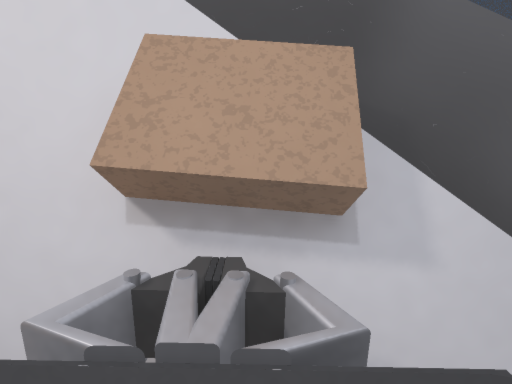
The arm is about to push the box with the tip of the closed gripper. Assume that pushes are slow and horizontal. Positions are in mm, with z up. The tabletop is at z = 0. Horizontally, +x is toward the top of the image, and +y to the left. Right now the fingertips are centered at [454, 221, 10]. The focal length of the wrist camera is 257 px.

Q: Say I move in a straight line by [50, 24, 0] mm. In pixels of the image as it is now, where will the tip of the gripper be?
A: [171, 166]

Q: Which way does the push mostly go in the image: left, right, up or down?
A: up

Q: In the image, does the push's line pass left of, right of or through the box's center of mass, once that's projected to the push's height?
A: Left of it

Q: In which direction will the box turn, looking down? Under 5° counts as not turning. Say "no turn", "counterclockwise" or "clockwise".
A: clockwise

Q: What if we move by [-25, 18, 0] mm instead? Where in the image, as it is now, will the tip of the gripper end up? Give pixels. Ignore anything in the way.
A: [158, 368]
